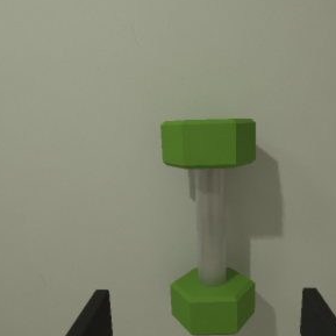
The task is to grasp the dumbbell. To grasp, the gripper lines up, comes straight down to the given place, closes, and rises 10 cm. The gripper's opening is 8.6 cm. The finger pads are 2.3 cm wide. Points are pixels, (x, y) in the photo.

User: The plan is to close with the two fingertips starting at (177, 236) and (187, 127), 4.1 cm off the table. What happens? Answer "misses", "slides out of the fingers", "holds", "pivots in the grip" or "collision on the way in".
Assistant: collision on the way in
